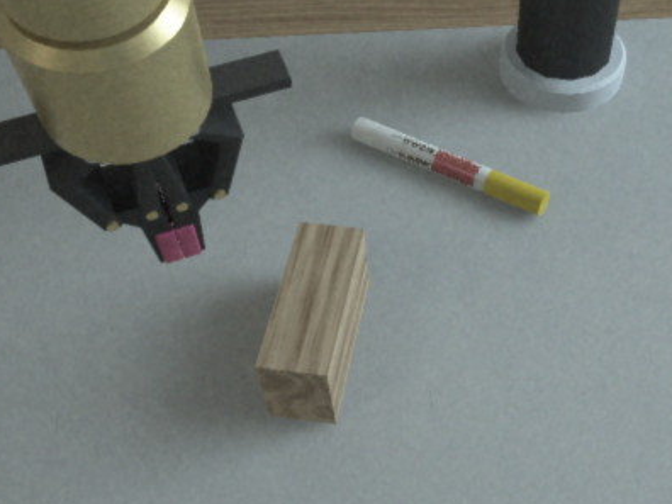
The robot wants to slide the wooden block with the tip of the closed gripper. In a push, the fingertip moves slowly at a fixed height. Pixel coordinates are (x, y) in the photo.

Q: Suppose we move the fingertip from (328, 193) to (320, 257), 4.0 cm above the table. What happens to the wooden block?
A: It slides along with almost no turn.
